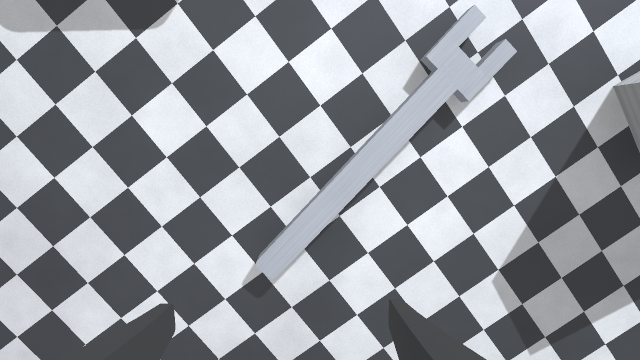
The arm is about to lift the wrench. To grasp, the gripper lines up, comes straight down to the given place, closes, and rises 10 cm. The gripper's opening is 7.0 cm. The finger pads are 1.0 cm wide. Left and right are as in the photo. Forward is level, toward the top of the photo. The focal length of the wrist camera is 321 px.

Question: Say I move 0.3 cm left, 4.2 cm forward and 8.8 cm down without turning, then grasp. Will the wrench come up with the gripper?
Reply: No.

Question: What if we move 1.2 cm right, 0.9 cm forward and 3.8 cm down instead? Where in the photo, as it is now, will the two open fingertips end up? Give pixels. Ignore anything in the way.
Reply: (237, 247) and (396, 244)
